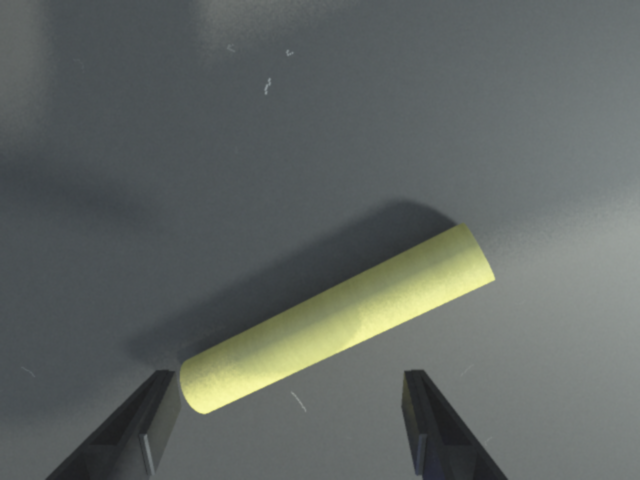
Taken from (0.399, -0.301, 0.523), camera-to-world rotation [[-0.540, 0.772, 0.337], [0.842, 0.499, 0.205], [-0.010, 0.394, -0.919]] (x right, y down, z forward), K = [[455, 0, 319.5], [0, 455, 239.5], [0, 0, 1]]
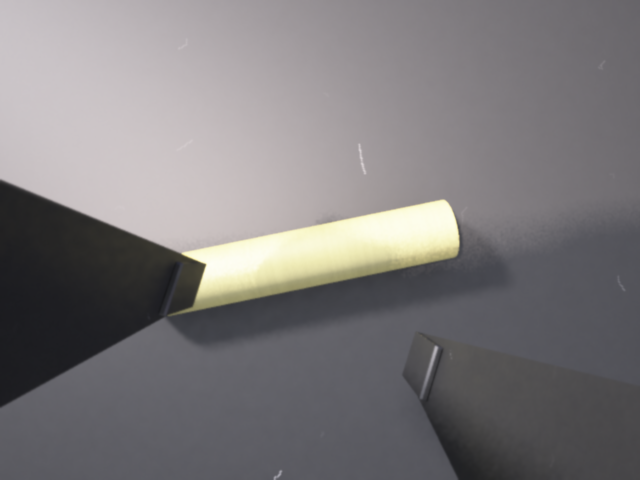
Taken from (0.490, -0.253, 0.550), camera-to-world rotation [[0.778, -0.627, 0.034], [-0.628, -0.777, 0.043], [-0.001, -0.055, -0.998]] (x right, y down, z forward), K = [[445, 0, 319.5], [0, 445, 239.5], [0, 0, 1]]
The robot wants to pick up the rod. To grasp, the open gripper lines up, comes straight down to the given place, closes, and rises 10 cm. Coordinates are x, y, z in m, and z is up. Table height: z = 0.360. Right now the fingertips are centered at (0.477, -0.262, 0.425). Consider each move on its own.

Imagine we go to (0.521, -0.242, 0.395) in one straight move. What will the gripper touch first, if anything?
Nothing

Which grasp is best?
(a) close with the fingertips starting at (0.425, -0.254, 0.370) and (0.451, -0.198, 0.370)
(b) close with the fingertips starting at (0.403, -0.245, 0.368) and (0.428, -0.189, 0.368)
(a)

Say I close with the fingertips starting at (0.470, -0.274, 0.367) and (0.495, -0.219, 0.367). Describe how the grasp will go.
It's held firmly, and lifts cleanly.

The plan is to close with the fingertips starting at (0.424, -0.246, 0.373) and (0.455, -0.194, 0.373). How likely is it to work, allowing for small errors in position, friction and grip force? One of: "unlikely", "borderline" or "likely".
borderline

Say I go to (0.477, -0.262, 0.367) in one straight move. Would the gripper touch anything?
Yes

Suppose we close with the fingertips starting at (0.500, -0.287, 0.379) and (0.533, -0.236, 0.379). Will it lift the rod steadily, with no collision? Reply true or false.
false

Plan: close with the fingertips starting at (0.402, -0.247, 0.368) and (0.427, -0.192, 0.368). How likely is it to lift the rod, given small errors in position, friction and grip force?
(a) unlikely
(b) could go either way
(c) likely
a

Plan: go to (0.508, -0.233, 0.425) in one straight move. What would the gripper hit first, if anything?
Nothing

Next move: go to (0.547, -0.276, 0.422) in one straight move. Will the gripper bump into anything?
No

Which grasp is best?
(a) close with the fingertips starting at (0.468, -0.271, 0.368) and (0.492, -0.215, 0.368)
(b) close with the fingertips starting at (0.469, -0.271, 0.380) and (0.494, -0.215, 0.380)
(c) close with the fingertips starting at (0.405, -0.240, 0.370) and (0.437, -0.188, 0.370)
(a)

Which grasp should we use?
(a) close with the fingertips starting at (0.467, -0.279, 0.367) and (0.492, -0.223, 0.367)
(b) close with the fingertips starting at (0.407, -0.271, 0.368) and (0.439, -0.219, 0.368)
(a)

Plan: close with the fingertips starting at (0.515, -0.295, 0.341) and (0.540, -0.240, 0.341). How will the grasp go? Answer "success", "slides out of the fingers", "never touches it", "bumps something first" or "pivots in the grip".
bumps something first
